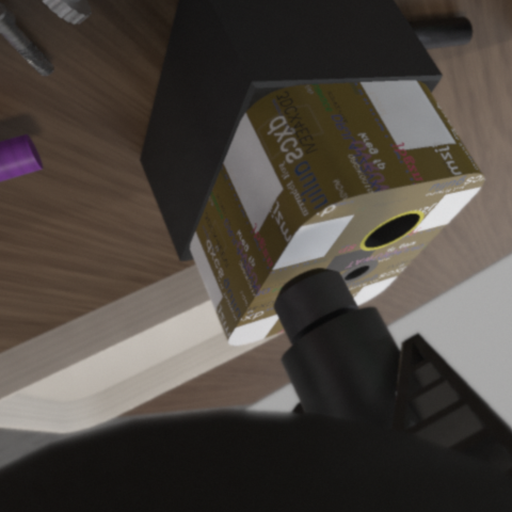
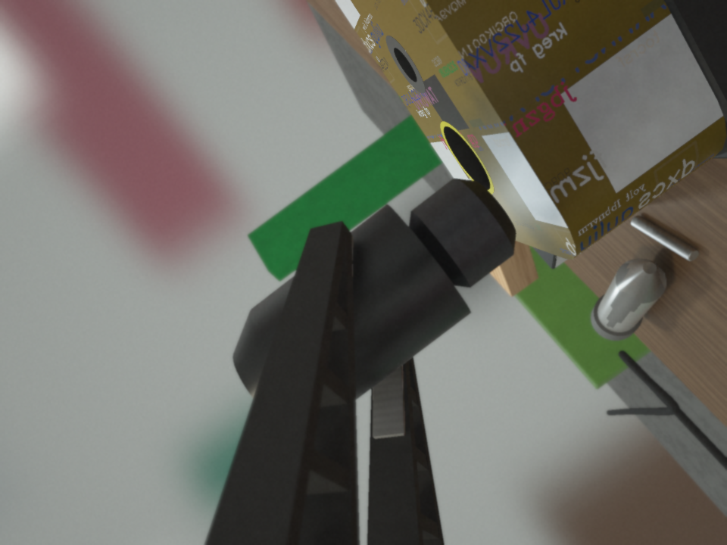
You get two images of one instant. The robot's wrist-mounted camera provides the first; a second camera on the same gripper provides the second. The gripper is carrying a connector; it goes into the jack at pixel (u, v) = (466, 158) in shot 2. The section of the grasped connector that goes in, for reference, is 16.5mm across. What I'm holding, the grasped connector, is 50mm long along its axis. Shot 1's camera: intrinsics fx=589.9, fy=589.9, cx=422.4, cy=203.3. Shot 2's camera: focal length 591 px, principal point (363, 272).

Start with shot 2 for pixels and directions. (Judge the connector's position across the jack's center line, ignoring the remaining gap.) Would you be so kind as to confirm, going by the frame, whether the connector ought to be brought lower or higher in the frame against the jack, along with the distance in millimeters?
Higher, 11 mm

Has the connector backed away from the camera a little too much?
No
